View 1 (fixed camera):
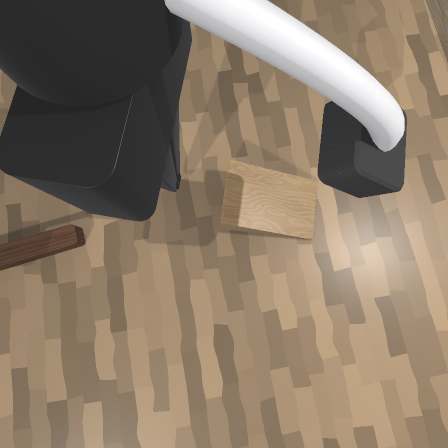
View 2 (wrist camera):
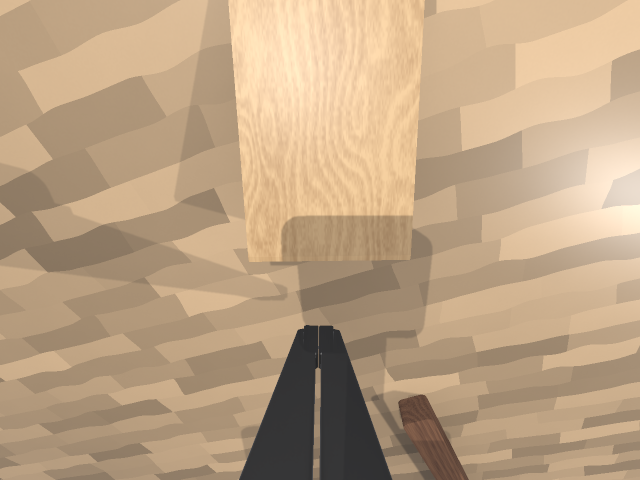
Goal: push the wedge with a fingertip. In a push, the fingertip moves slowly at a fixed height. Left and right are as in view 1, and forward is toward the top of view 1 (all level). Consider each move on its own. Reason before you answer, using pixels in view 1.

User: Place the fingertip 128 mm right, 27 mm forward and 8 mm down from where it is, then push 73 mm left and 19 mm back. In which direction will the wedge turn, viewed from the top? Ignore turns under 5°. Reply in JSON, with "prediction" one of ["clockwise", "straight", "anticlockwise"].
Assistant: Center of mass: (258, 200)
Path: (314, 156) to (236, 176)
Looking along the push, its line passes 27 mm right of the center of mass.
Pushing on the right turns it counterclockwise.
Answer: {"prediction": "anticlockwise"}

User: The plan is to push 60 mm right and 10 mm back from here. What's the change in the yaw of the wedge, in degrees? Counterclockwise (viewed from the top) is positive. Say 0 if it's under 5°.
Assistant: Center of mass: (258, 200)
Path: (174, 182) to (242, 192)
Looking along the push, its line passes 2 mm left of the center of mass.
That leaves almost no lever to turn it.
Answer: 0

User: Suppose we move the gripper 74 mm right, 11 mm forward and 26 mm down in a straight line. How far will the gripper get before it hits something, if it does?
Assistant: Path of the gripper's tip: (174, 182) to (255, 180)
Height above the table: 19 mm to -7 mm
After 44 mm, a finger hits the wedge at (229, 159).
Answer: About 44 mm

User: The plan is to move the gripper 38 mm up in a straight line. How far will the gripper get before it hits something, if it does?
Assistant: Path of the gripper's tip: (174, 182) to (166, 165)
Height above the table: 19 mm to 57 mm
Nothing is in the way.
Answer: All the way

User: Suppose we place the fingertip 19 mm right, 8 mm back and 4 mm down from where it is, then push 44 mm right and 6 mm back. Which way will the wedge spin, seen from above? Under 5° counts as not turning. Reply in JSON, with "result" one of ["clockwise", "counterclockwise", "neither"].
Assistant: Center of mass: (258, 200)
Path: (196, 191) to (245, 197)
The line of the push goes through the center of mass.
That leaves almost no lever to turn it.
Answer: {"result": "neither"}

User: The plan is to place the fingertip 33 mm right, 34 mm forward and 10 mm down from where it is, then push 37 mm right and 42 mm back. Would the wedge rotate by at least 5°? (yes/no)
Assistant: Center of mass: (258, 200)
Path: (212, 150) to (252, 194)
The line of the push goes through the center of mass.
That leaves almost no lever to turn it.
Answer: no

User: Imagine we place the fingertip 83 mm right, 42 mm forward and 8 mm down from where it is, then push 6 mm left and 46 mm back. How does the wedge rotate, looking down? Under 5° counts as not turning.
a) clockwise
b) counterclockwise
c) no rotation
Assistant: Center of mass: (258, 200)
Path: (265, 142) to (260, 189)
The line of the push goes through the center of mass.
That leaves almost no lever to turn it.
Answer: c

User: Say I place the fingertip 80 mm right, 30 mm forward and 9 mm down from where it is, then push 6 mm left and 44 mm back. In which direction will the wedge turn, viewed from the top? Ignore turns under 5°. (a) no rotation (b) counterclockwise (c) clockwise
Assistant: Center of mass: (258, 200)
Path: (262, 154) to (257, 199)
Looking along the push, its line passes 1 mm right of the center of mass.
That leaves almost no lever to turn it.
Answer: a
